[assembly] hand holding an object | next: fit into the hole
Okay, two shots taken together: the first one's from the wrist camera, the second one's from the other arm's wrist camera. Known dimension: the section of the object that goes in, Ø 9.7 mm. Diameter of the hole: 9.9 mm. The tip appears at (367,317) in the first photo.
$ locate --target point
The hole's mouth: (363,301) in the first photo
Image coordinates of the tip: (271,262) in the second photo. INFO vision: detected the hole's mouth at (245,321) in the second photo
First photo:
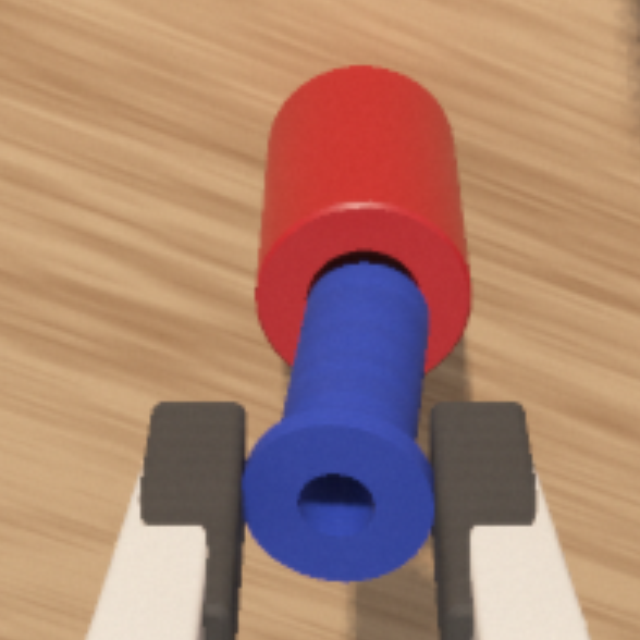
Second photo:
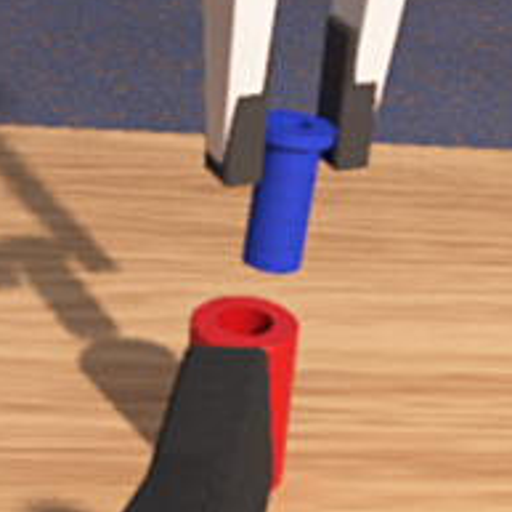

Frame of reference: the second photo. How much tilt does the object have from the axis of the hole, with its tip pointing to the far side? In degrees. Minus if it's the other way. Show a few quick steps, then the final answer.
If it were straight, the object would be seen about 62° from end-on
It's seen about 68° from end-on
Its rear end leans 68 - 62 = 6° to the far side, so its tip points to the near side
So: -6
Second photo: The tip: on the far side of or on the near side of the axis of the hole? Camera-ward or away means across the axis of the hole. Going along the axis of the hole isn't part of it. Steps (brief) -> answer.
The second photo: tip at (271,262), hole at (245,321)
The first photo: tip at (367,317), hole at (363,301)
Let g be the gap along the axis, d the offset away from the second photo's camera, and s the offset to the right in the second photo
s ≈ 3.3 mm
In the second photo it looks 9.9 mm out along the axis: 0.87 g + 0.5 d = 9.9
In the first photo it looks 0.3 mm across the axis (right is positive): -0.52 d - 0.85 s = 0.3
Solving: g = 14.8 mm, d = -6.0 mm
So: near side
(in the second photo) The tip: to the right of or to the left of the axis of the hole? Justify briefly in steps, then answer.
Tip at (271,262), hole at (245,321)
Gap along the axis ≈ 14.8 mm
Pushed straight in, it lands at (263,340)
Its miss has a component of 19.9 px right
Scale that way ≈ 5.96 px/mm
Offset = 19.9 / 5.96 = 3.3 mm
So: right
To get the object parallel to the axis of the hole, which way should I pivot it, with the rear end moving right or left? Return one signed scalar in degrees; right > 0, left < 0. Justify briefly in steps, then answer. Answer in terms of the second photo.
Tip at (271,262)
20 mm back along its center line: (290,145)
If it were straight, that would be at (282,148)
The difference has a component of 7.7 px right
At about 6.38 px/mm, that's 7.7 / 6.38 = 1.2 mm
Its rear end leans asin(1.2 / 20) = 3° that way, so its tip points left
So: -3
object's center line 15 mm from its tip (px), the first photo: (348,430)
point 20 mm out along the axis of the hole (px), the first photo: (366,428)
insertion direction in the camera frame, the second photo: [-0.11, 0.88, 0.45]
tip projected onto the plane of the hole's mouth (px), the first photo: (365,230)
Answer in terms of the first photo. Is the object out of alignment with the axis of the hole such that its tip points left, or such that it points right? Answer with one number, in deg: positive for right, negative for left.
6
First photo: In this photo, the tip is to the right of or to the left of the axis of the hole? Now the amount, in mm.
0.3 mm right
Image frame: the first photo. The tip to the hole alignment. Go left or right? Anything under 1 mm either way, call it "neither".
neither
